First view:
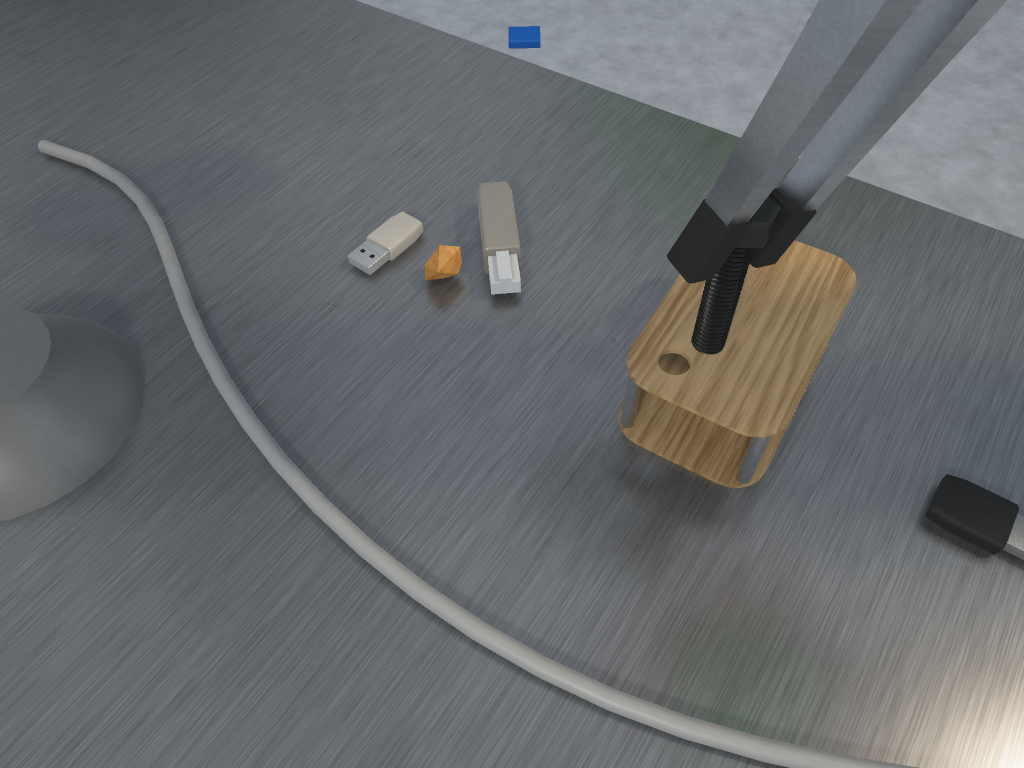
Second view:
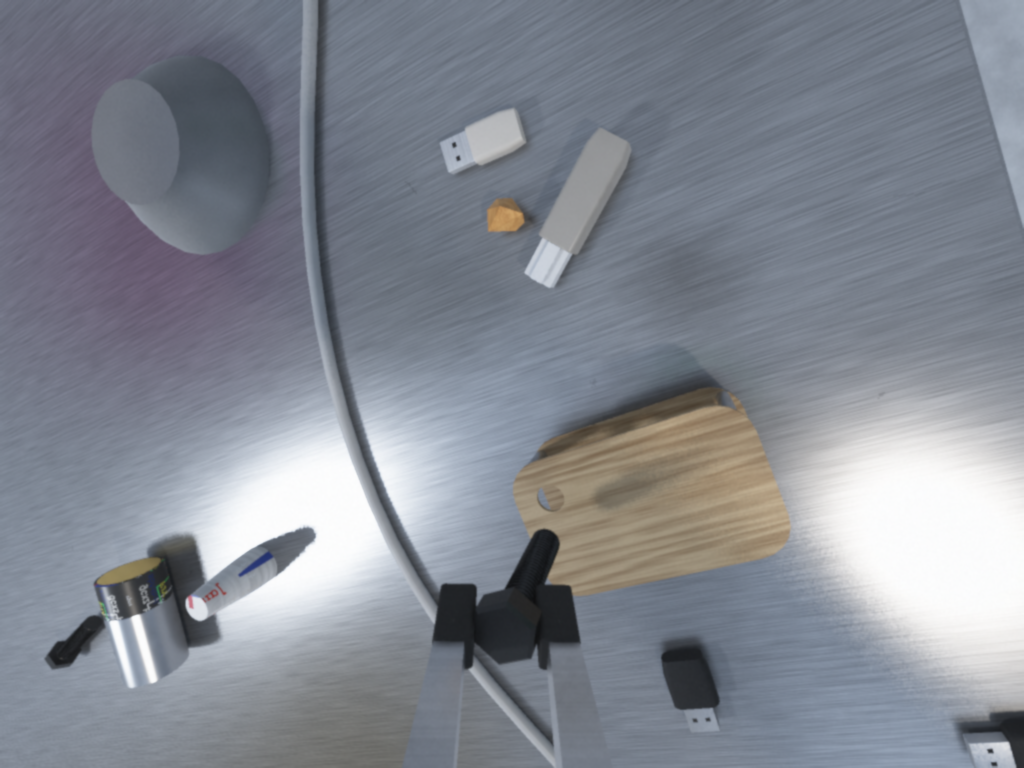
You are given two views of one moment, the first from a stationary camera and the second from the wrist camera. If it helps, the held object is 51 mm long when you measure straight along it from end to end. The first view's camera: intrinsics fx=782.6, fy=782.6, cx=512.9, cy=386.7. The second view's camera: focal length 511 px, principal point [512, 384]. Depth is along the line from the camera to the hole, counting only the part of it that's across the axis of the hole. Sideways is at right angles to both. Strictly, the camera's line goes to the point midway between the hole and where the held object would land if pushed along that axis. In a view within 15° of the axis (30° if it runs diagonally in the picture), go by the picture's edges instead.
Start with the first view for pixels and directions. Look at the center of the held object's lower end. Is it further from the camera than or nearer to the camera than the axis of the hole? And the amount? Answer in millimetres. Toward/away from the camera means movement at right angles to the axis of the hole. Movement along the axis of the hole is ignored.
nearer, 3.1 mm

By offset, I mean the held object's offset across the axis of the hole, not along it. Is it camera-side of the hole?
Yes.

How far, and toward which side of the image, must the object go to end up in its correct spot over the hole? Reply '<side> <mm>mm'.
left 8.3mm

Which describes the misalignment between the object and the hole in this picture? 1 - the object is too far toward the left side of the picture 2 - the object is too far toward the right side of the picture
2
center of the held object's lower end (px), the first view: [707, 343]
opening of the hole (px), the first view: [674, 362]
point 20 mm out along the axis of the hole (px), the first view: [684, 320]
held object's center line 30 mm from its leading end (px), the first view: [728, 267]
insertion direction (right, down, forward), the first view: [0.02, 0.60, 0.80]
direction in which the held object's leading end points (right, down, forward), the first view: [0.01, 0.63, 0.78]
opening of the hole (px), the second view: [550, 498]
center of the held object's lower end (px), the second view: [546, 541]
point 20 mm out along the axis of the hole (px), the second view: [536, 522]
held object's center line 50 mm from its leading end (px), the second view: [503, 633]
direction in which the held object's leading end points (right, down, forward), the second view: [0.27, -0.16, 0.95]
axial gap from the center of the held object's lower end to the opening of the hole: 16.1 mm
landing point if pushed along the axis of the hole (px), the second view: [556, 521]
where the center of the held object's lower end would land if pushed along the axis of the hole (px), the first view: [698, 376]
